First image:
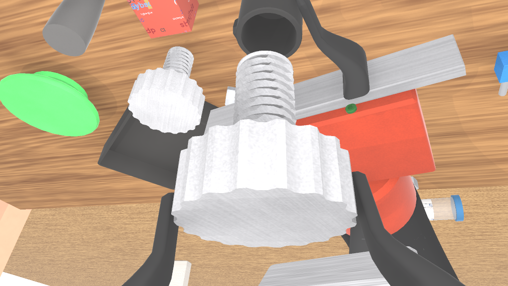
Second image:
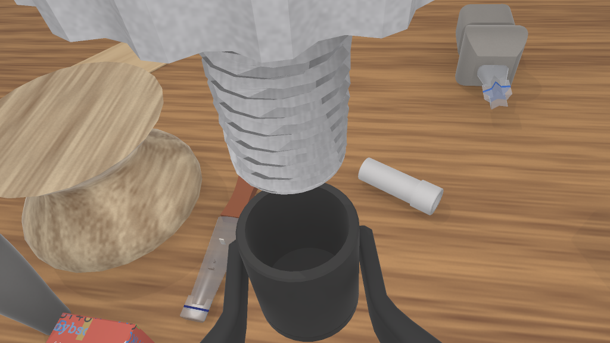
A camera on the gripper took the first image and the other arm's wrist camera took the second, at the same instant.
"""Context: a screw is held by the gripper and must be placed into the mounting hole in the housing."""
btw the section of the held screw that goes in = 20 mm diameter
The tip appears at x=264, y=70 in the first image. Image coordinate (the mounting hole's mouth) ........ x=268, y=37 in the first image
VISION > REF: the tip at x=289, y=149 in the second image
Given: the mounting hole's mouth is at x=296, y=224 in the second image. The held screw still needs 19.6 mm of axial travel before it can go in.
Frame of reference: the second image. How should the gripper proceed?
Tilt the screw's rear end 5° farther from the camera, pivoting on its tip. Move the screw 1.0 mm left and 1.5 mm closer to the camera. Then slide it straight in.
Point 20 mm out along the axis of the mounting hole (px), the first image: x=264, y=74
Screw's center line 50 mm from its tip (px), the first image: x=263, y=209
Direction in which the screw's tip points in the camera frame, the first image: [0.02, -0.86, 0.51]
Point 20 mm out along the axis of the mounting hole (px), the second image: x=284, y=155
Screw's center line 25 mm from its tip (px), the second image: x=272, y=18
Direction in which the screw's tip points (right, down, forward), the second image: [0.05, 0.61, 0.79]
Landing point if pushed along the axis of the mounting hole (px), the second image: x=300, y=217
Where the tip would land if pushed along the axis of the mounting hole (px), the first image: x=268, y=33

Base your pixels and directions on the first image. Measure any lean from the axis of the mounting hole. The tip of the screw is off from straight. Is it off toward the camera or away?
toward

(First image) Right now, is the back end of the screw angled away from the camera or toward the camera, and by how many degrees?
Away from the camera, 3 degrees
